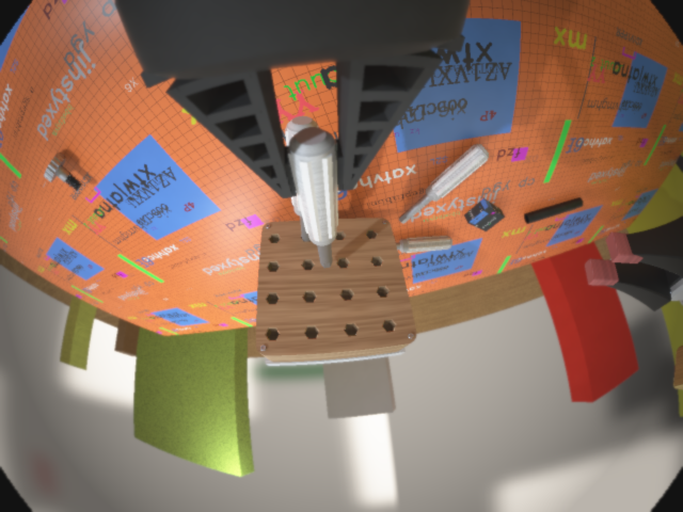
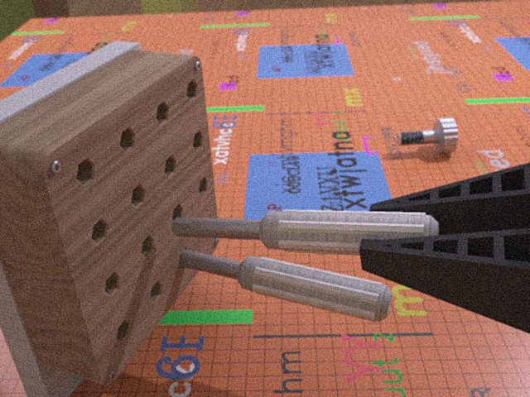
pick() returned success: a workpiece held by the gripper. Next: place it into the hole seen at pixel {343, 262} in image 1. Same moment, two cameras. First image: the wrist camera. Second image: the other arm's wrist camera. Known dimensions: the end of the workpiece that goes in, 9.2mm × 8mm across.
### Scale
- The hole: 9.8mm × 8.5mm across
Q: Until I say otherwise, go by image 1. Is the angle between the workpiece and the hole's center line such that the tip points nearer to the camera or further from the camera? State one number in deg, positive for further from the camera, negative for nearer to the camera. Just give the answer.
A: 8

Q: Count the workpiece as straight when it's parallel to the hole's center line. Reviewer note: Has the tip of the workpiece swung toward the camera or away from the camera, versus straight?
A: The tip has swung 8° away from the camera.

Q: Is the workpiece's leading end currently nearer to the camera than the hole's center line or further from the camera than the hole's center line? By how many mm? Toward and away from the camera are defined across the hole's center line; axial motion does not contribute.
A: 6.2 mm nearer

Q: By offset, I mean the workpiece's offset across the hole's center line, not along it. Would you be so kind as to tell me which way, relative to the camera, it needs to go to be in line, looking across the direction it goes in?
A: Away from the camera

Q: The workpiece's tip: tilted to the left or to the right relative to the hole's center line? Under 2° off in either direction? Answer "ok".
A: right

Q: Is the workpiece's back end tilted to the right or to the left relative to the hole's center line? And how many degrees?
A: 3° left
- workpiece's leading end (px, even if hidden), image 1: [326, 263]
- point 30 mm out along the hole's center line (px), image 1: [346, 241]
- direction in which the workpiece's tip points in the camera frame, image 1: [0.00, 0.41, 0.91]
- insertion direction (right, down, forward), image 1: [-0.07, 0.53, 0.85]
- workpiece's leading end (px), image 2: [175, 226]
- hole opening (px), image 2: [147, 246]
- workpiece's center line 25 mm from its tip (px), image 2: [224, 228]
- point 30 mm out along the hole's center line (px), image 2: [205, 259]
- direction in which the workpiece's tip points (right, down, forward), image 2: [-0.94, -0.02, 0.34]
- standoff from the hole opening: 7.5 mm
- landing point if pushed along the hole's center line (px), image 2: [162, 223]
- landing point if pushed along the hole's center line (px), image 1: [326, 267]

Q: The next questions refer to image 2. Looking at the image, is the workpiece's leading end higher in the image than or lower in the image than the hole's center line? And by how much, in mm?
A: 11.9 mm higher

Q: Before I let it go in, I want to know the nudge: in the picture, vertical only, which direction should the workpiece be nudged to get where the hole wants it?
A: Down

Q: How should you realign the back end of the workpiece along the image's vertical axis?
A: Tilt it down

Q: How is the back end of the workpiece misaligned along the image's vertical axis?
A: Tilted up
